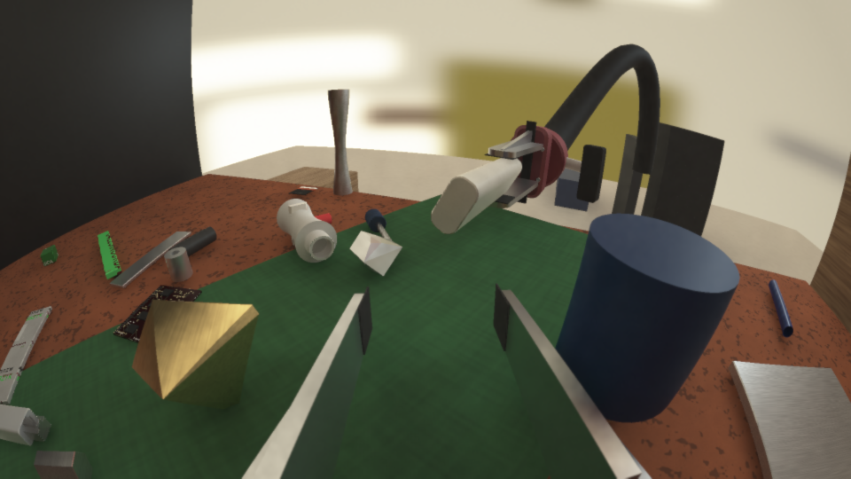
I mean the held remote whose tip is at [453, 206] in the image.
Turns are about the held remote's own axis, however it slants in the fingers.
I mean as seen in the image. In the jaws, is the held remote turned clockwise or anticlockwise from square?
Clockwise
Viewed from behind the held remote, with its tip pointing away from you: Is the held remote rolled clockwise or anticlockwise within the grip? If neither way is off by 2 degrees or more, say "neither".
Anticlockwise
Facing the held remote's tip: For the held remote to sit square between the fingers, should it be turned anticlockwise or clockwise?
Anticlockwise
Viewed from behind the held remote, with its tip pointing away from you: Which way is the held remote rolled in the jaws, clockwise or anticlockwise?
Anticlockwise
